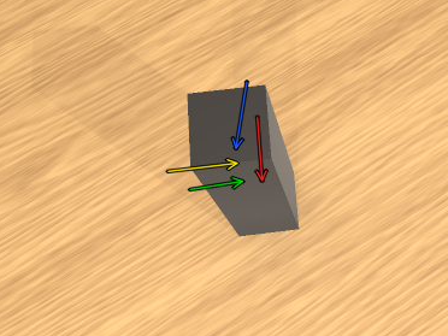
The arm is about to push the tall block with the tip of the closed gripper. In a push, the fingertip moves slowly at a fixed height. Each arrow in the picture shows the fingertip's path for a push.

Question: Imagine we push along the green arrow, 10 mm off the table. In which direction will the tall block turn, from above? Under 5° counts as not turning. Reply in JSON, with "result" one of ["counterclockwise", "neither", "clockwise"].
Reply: {"result": "clockwise"}
